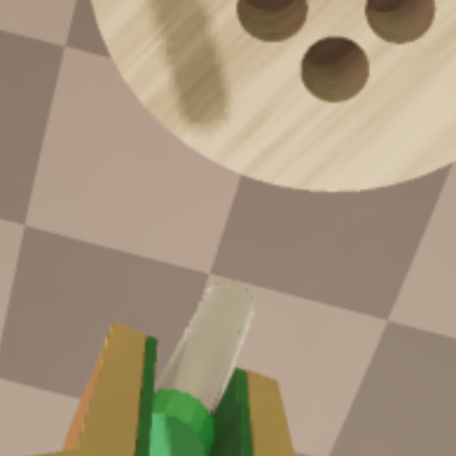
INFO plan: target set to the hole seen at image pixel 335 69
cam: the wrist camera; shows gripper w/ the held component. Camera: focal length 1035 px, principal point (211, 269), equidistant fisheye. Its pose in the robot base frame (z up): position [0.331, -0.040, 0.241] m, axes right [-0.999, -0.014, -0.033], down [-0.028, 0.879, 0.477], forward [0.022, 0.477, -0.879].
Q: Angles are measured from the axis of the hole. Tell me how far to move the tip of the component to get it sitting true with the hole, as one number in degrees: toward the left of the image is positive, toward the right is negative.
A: 8°
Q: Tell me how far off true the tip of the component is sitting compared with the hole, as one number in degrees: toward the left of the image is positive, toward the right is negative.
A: -8°
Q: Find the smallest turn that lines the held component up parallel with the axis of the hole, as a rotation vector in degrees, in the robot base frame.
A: [-9, -9, 0]
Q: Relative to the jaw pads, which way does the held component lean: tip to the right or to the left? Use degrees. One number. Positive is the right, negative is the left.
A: 12
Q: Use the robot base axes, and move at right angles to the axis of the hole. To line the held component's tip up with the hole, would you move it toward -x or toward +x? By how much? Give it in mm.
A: -x, 19.3 mm
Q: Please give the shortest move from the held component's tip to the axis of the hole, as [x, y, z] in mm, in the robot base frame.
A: [-19.3, -39.5, 0.0]
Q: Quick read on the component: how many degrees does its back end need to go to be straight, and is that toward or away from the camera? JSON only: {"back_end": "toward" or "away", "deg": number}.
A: {"back_end": "away", "deg": 10}
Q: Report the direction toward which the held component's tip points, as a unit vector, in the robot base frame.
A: [-0.15, 0.15, -0.98]
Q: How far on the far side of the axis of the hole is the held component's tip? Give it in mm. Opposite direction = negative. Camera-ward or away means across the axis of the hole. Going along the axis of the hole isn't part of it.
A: 37.2
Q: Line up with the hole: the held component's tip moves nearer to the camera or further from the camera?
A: nearer
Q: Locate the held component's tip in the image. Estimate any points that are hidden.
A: (229, 304)
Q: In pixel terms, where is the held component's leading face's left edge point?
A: (205, 305)
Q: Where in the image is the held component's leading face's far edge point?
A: (230, 326)
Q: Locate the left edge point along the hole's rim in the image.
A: (299, 72)
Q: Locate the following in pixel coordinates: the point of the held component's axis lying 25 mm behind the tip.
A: (204, 358)
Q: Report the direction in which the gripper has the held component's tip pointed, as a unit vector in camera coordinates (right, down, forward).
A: [0.18, -0.33, 0.93]
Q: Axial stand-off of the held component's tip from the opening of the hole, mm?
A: 23.4 mm
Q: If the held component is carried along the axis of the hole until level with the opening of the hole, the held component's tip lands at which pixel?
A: (231, 247)
